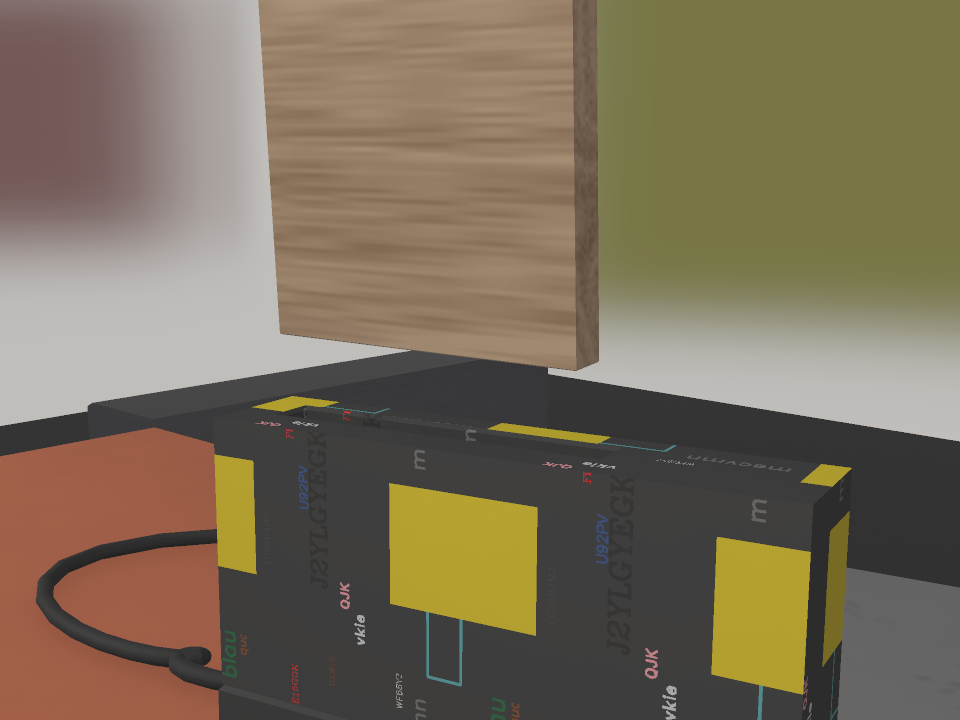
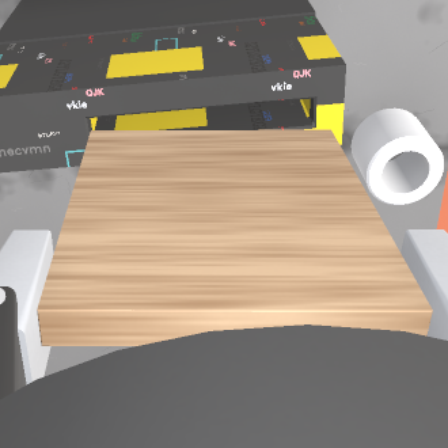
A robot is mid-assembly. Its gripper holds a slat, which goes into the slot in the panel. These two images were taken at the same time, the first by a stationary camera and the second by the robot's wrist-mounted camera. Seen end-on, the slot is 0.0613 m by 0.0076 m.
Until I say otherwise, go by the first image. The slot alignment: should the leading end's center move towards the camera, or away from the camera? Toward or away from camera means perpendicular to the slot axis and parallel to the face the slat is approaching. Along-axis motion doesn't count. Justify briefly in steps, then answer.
The first image: leading end at [428, 347], slot at [439, 429]
The second image: leading end at [210, 143], slot at [200, 122]
Let g be the gap along the axis, d the offset away from the first image's camera, and s the offset to the right in the first image
s ≈ -1.8 mm
In the first image it looks 13.7 mm out along the axis: 0.97 g + 0.23 d = 13.7
In the second image it looks 5.3 mm out along the axis: 0.38 g + 0.79 d + 0.47 s = 5.3
Solving: g = 13.9 mm, d = 1.1 mm
Final answer: Towards
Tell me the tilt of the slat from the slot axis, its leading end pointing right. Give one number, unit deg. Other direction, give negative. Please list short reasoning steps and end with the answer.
Leading end at [428, 347]
50 mm back along its center line: [416, 36]
If it were straight, that would be at [427, 37]
The difference has a component of 10.9 px left
At about 6.33 px/mm, that's 10.9 / 6.33 = 1.7 mm
Its back end leans asin(1.7 / 50) = 2° that way, so its leading end points right
Final answer: 2
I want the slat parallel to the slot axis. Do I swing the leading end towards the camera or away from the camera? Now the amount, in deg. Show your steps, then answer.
Leading end at [428, 347]
50 mm back along its center line: [416, 36]
If it were straight, that would be at [427, 37]
The difference has a component of 1.4 px towards the camera
At about 0.55 px/mm, that's 1.4 / 0.55 = 2.5 mm
Its back end leans asin(2.5 / 50) = 3° that way, so its leading end points away from the camera
Final answer: Towards, 3°
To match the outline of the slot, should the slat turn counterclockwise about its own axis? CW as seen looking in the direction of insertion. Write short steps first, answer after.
Across its leading end, its midline runs from [293, 330] to [587, 366]
Matched to the slot, that would run from [283, 333] to [595, 363]
So it's rolled about 5° clockwise
Final answer: Yes
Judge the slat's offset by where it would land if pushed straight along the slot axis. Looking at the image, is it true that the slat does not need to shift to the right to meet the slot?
No
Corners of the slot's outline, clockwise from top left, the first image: [280, 413], [306, 406], [617, 447], [598, 457]
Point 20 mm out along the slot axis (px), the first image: [439, 311]
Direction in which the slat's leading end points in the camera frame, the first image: [0.03, 0.97, 0.22]
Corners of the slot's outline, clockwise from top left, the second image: [86, 119], [314, 99], [313, 126], [91, 145]
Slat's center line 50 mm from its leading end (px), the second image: [221, 234]
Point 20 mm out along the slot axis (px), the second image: [202, 154]
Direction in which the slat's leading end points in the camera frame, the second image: [0.01, -0.53, 0.85]
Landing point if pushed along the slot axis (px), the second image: [208, 122]
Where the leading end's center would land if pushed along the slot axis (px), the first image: [428, 428]
